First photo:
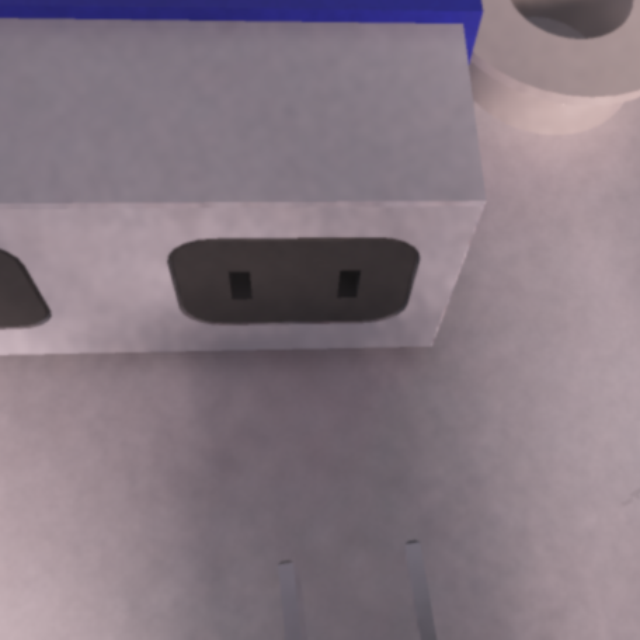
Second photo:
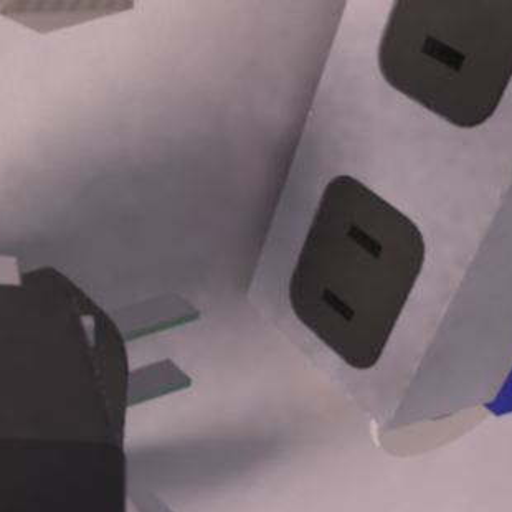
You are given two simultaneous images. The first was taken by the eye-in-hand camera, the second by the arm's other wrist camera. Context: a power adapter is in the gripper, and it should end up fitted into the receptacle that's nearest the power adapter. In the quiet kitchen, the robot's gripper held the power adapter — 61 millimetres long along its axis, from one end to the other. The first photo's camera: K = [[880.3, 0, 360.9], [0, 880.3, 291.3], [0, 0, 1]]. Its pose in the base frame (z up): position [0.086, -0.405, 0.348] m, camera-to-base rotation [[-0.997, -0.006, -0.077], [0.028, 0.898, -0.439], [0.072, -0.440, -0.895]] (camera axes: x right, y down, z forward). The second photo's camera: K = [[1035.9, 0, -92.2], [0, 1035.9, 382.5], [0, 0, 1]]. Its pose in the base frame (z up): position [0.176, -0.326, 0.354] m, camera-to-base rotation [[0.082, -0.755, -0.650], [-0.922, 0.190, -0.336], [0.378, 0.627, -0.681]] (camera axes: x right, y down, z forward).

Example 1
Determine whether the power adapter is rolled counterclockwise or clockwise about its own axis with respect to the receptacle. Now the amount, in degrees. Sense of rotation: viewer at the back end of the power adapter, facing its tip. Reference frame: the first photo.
7° counterclockwise
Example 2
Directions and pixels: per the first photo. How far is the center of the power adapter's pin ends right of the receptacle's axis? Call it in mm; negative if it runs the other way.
5
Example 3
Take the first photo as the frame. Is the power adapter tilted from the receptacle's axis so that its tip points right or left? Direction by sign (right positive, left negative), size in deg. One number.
-5
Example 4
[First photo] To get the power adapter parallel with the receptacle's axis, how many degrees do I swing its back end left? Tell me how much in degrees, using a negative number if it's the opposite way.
5
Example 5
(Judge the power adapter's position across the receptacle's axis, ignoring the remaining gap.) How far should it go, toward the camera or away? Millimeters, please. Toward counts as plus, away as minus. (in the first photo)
-1 mm
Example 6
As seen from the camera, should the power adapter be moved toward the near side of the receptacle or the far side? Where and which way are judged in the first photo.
far
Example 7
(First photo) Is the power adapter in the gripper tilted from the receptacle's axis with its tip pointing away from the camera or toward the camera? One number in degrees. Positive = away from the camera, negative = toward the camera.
0
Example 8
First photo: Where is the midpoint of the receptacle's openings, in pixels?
[295, 285]
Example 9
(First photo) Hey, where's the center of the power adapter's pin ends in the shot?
[350, 554]
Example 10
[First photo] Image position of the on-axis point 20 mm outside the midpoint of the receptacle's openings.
[298, 450]
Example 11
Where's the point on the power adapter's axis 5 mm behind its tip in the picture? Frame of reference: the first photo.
[357, 606]
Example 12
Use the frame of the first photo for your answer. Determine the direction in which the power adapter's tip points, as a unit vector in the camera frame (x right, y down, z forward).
[-0.15, -0.89, 0.43]
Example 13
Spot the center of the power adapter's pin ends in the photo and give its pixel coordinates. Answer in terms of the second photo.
[185, 338]
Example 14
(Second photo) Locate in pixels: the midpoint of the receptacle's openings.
[350, 273]
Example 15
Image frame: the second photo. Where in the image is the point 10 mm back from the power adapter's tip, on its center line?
[129, 356]
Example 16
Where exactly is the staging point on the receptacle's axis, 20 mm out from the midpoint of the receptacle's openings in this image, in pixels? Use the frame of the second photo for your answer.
[250, 295]
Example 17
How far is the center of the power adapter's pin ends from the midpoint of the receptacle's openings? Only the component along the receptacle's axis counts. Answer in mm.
31 mm
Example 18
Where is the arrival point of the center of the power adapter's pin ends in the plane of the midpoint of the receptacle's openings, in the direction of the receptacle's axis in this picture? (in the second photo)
[344, 302]
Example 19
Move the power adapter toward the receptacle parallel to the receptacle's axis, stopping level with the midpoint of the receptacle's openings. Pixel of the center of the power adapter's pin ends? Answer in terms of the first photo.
[338, 281]
